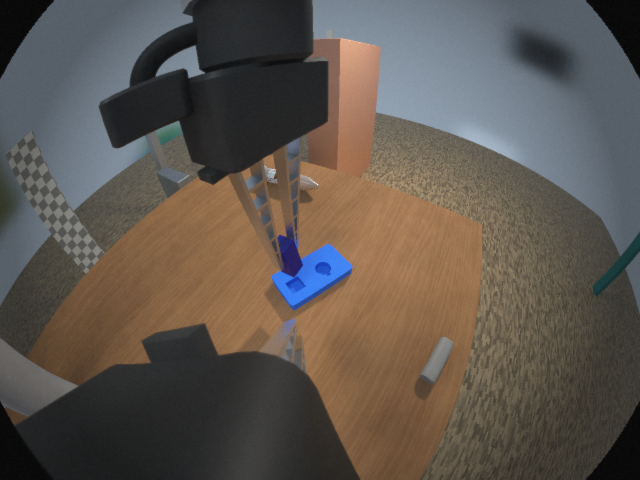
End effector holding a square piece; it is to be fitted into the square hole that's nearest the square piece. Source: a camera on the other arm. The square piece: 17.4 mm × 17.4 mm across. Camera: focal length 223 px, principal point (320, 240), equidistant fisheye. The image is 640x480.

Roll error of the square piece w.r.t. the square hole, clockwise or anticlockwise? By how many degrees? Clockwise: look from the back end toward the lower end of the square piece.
anticlockwise, 22.6 degrees
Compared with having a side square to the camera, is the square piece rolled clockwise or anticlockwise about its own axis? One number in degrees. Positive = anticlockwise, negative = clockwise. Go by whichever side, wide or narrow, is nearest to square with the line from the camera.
35.2
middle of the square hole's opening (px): (295, 284)
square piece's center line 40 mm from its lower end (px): (281, 244)
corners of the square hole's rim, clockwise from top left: (285, 283), (297, 276), (305, 286), (293, 294)
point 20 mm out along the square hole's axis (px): (293, 275)
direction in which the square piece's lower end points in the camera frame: [0.16, 0.67, 0.73]
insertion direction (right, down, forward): [0.01, 0.68, 0.74]
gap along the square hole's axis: 33.4 mm
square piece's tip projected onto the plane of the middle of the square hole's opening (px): (295, 284)
